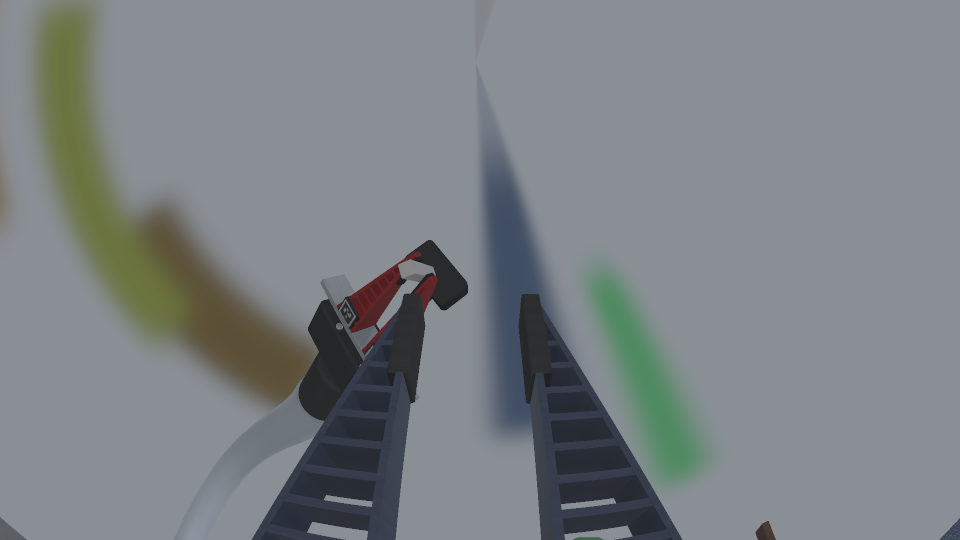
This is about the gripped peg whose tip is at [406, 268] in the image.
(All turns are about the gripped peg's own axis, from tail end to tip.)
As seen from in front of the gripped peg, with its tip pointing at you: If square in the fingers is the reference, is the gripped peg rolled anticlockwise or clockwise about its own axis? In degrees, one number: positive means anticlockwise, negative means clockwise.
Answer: -17
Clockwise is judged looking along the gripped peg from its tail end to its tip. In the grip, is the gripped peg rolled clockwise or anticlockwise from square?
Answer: anticlockwise
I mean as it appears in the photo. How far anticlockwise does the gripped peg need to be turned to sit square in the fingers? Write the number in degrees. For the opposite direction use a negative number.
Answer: 17
